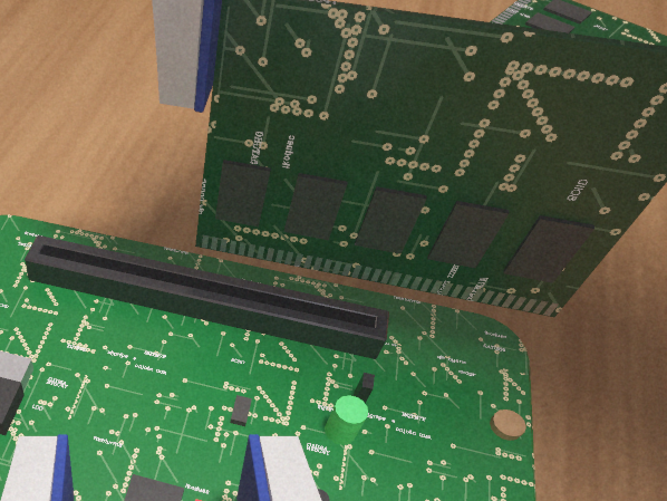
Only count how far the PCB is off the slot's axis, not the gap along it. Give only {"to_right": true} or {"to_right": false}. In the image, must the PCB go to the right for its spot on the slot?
{"to_right": false}
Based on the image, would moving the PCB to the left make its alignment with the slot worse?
No
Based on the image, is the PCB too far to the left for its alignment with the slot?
No
